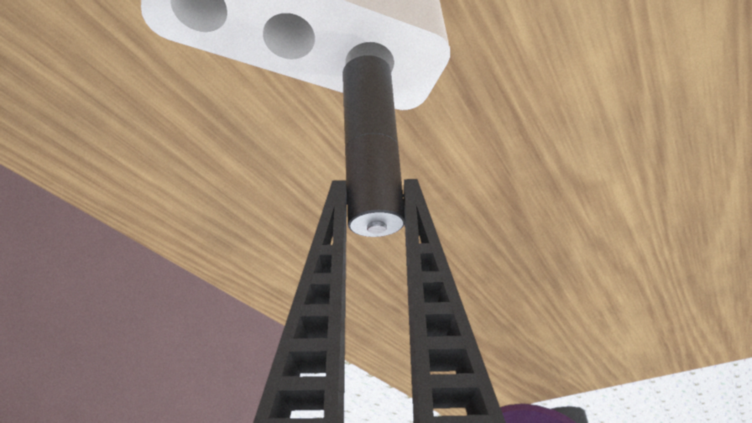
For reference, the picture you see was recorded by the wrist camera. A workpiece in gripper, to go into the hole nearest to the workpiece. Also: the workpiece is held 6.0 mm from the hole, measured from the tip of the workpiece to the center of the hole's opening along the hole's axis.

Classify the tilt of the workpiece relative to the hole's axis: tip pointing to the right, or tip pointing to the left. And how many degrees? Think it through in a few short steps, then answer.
Tip at [366, 72]
50 mm back along its center line: [376, 225]
If it were straight, that would be at [371, 204]
The difference has a component of 4.3 px to the right
At about 4.21 px/mm, that's 4.3 / 4.21 = 1.0 mm
Its back end leans asin(1.0 / 50) = 1° that way, so its tip points to the left
Final answer: 1° left

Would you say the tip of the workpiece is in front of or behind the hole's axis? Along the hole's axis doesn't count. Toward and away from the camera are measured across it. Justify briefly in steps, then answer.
Tip at [366, 72], hole at [369, 63]
Gap along the axis ≈ 6.0 mm
Pushed straight in, it lands at [366, 60]
Its miss has a component of 3.4 px toward the viewer
Scale that way ≈ 2.85 px/mm
Offset = 3.4 / 2.85 = 1.2 mm
Final answer: In front

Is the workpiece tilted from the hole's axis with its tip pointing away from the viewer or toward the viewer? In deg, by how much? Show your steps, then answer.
If it were straight, the workpiece would be seen about 36° from end-on
It's seen about 46° from end-on
Its back end leans 46 - 36 = 10° away from the viewer, so its tip points toward the viewer
Final answer: 10° toward

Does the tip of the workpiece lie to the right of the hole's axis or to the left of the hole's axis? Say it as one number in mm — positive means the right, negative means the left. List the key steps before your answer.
Tip at [366, 72], hole at [369, 63]
Gap along the axis ≈ 6.0 mm
Pushed straight in, it lands at [366, 60]
Its miss has a component of 3.2 px to the left
Scale that way ≈ 3.33 px/mm
Offset = 3.2 / 3.33 = 1.0 mm
Final answer: -1.0
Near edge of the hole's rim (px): [368, 41]
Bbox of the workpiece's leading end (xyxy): [342, 54, 391, 89]
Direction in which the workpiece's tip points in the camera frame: [-0.06, -0.88, 0.47]
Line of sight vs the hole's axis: 35°
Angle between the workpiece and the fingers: 5°
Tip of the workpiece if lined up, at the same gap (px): [370, 75]
